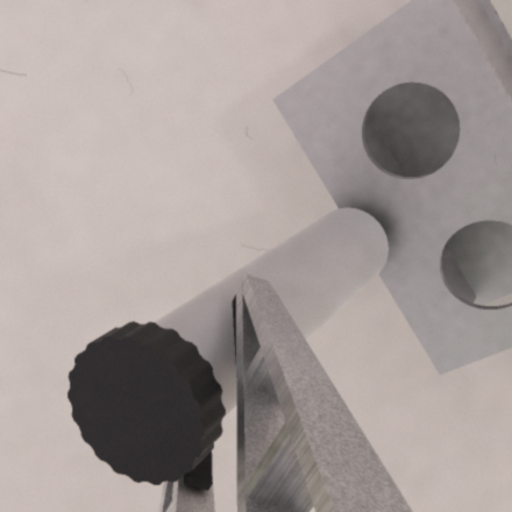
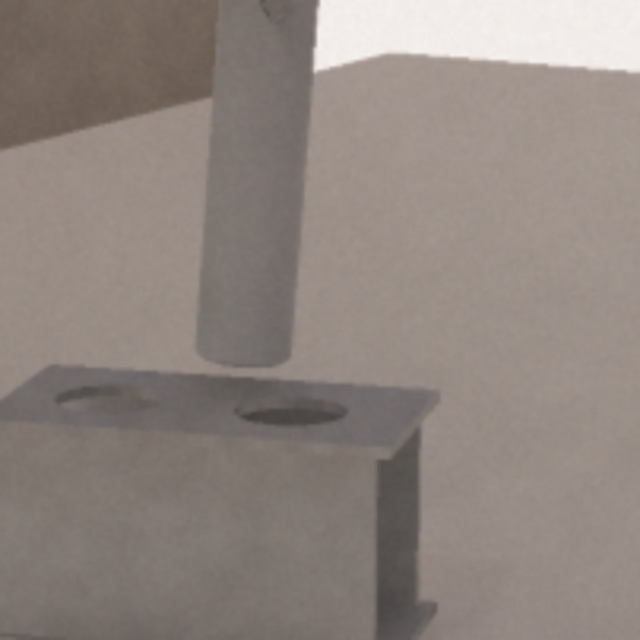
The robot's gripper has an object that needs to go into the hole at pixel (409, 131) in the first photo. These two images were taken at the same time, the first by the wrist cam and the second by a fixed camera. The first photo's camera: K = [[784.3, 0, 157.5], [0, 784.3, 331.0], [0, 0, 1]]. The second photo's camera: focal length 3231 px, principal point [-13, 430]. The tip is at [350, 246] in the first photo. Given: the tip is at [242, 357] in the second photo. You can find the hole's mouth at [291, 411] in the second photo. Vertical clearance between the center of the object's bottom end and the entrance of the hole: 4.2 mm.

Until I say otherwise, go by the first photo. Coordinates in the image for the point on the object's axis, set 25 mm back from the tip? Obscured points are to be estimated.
[316, 271]
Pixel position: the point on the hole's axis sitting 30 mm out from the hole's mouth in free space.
[379, 157]
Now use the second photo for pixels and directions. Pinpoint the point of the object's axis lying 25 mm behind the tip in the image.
[251, 246]
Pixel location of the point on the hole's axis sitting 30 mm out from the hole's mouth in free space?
[291, 271]
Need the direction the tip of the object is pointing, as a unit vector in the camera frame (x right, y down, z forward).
[-0.05, 0.96, 0.26]
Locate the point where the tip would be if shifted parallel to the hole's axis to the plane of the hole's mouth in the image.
[242, 375]
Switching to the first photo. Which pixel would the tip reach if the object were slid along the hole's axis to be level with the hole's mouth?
[354, 241]
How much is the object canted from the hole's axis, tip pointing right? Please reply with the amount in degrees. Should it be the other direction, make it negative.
3
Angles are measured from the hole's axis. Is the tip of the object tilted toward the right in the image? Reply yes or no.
yes
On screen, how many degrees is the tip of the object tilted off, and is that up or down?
2°, down
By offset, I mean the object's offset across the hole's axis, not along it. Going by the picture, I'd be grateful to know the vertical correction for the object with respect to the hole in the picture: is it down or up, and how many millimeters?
Up, 30.8 mm
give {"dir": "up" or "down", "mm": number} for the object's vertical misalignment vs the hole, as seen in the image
{"dir": "down", "mm": 30.8}
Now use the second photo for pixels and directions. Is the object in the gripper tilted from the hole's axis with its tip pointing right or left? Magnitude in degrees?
4 deg left
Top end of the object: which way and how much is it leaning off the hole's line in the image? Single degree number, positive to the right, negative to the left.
4°
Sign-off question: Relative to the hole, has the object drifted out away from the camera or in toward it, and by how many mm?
Out away from the camera, 30.9 mm
